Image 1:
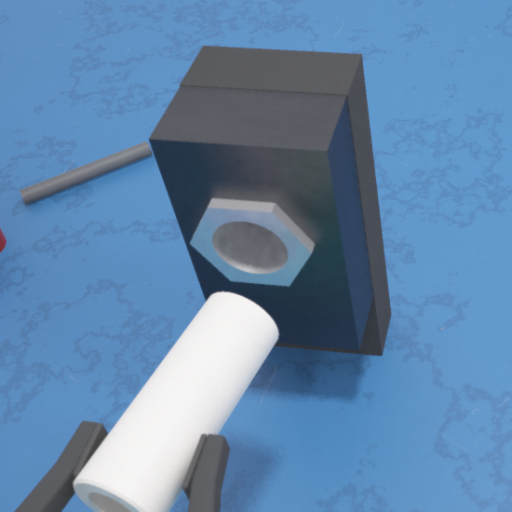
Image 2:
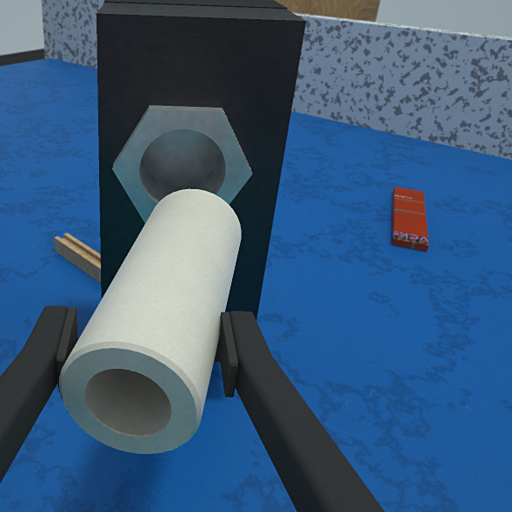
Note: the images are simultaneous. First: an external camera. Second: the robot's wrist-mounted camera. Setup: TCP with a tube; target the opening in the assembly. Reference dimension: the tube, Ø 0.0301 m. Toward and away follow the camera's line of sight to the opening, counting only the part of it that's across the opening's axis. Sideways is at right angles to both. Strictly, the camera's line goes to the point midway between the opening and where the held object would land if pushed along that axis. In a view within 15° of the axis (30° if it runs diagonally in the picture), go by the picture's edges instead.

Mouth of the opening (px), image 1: (250, 248)
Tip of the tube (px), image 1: (242, 319)
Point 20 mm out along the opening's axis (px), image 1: (234, 287)
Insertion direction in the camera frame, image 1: [0.13, -0.68, 0.72]
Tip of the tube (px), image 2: (194, 232)
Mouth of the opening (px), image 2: (182, 171)
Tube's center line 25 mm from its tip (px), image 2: (178, 271)
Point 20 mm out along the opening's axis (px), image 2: (184, 194)
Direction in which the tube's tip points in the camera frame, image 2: [0.24, -0.49, 0.84]
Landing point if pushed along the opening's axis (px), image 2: (190, 198)
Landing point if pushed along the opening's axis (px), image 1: (263, 266)

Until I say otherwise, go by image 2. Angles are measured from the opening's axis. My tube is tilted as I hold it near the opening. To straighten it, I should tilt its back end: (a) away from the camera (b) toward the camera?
a

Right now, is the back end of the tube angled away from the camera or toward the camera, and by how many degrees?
Toward the camera, 3 degrees

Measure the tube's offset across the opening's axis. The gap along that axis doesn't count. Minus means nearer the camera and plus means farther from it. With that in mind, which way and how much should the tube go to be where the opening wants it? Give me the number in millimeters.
-10.7 mm

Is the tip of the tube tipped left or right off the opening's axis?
Right

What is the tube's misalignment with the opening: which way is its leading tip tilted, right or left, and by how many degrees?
Right, 13 degrees
